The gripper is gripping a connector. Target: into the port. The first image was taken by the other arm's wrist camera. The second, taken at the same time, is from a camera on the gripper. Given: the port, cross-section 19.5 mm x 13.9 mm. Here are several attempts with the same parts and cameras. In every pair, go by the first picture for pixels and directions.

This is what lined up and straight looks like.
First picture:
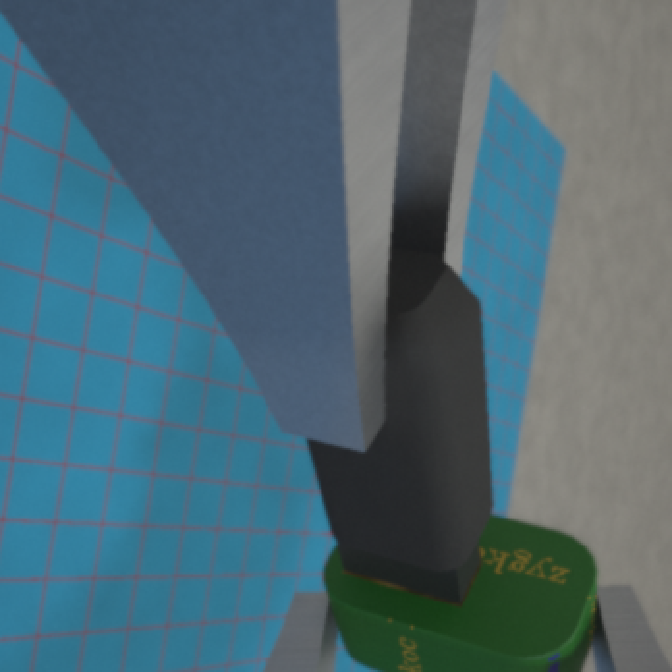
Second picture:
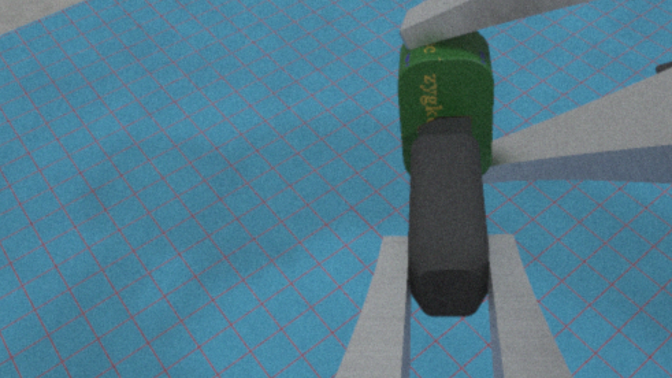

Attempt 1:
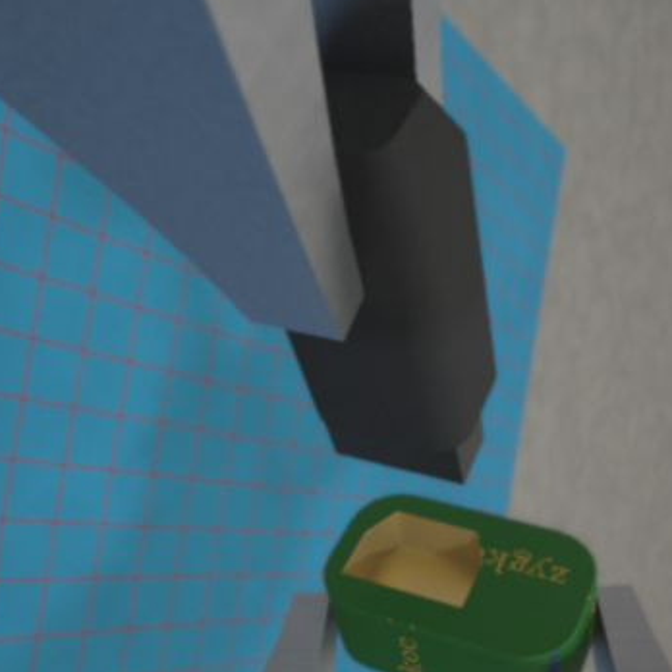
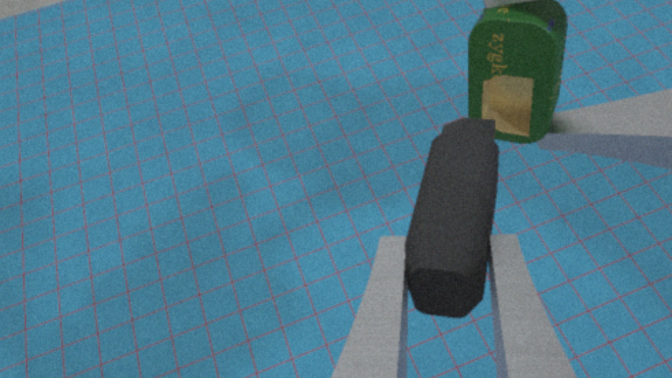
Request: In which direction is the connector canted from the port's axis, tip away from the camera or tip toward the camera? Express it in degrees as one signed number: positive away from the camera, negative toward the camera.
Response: 8
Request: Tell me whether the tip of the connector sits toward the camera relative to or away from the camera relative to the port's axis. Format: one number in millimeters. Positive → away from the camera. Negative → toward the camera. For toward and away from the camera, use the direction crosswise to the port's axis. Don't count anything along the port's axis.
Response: 4
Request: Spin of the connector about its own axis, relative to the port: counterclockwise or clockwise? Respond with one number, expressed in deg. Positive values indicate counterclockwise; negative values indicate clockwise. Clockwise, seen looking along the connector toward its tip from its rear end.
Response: 0
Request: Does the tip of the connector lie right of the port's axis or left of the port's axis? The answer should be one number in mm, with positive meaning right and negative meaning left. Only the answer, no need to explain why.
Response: 2
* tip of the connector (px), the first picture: (417, 432)

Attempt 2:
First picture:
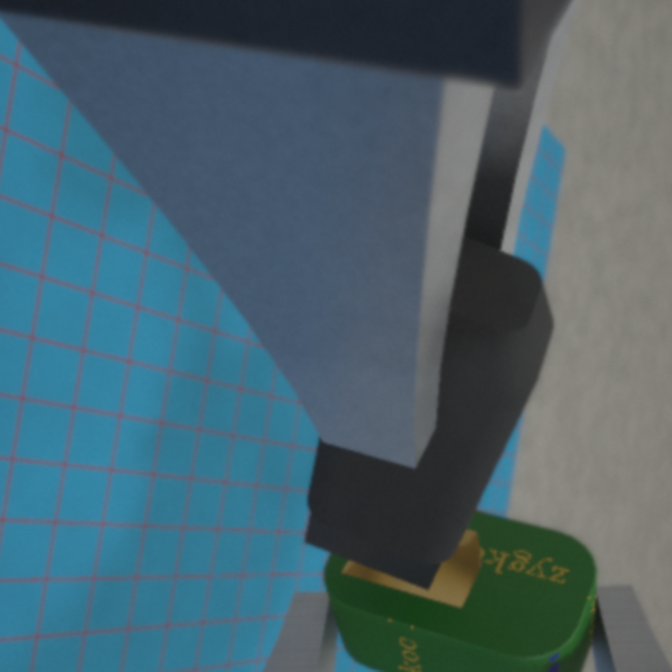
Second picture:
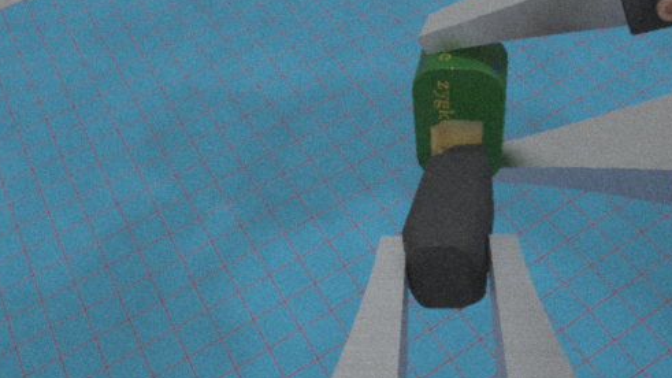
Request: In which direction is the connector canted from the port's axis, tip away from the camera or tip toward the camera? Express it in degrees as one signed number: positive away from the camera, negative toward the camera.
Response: 11
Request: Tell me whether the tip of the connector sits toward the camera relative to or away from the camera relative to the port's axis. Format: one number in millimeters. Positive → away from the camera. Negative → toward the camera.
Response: 0
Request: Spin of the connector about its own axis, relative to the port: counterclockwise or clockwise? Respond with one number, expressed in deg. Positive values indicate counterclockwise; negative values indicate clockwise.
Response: 7
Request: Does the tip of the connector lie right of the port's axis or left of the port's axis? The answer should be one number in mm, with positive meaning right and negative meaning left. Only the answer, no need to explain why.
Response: -5
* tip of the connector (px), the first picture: (380, 531)

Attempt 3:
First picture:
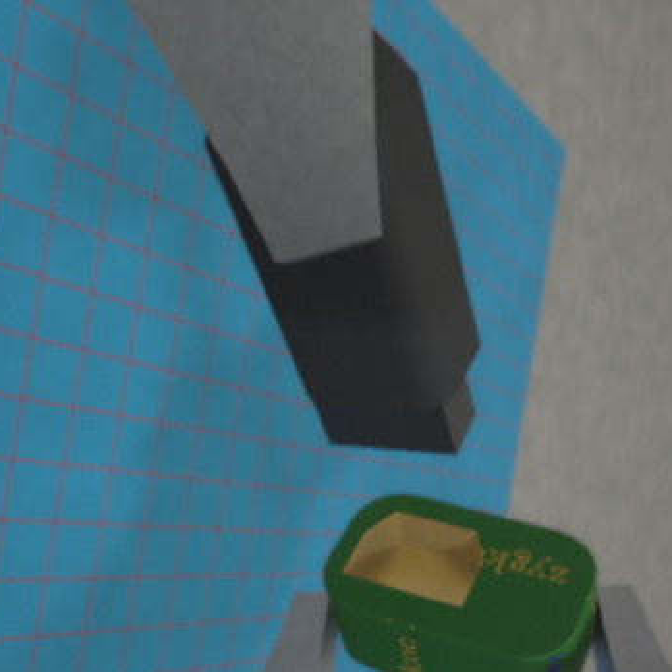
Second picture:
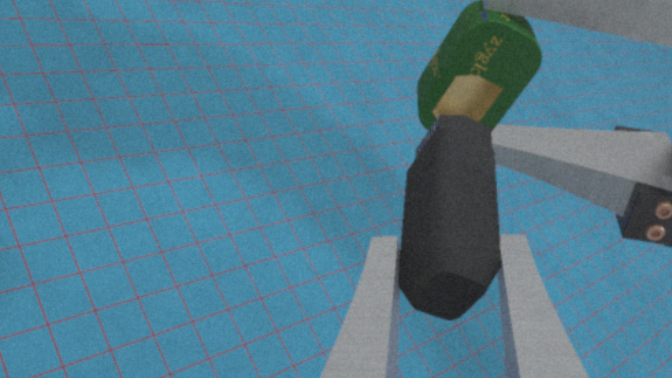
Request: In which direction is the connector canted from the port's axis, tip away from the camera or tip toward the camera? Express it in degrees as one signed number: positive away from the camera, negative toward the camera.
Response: -4
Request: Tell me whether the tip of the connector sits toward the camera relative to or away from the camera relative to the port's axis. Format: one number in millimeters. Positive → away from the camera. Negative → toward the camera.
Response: 6
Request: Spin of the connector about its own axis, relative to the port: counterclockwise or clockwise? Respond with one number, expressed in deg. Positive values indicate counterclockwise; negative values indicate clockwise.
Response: 3
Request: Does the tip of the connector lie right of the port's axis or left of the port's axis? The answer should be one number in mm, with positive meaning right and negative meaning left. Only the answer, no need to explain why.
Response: 2
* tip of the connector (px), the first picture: (409, 418)

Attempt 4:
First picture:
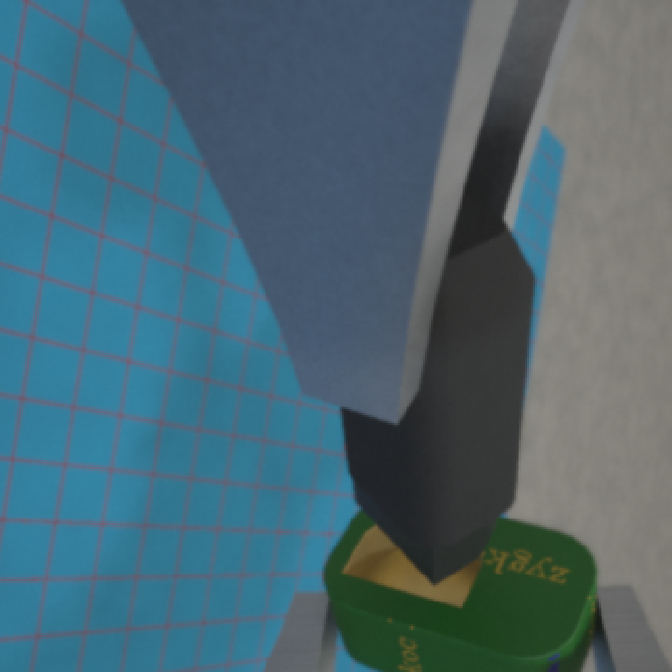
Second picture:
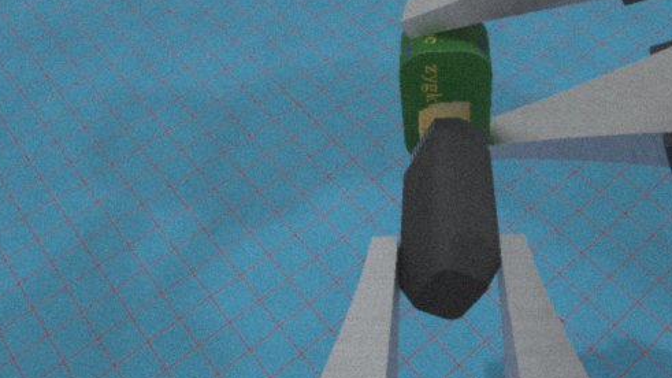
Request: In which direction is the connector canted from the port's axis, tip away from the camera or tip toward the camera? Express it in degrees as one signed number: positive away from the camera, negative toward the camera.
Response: 2
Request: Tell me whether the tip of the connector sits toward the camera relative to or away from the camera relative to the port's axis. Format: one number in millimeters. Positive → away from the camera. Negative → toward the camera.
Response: -1
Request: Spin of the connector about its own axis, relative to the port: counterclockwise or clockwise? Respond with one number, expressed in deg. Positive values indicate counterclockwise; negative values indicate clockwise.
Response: -30
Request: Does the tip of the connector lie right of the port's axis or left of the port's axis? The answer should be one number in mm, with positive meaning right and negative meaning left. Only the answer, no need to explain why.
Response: 2
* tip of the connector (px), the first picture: (430, 521)
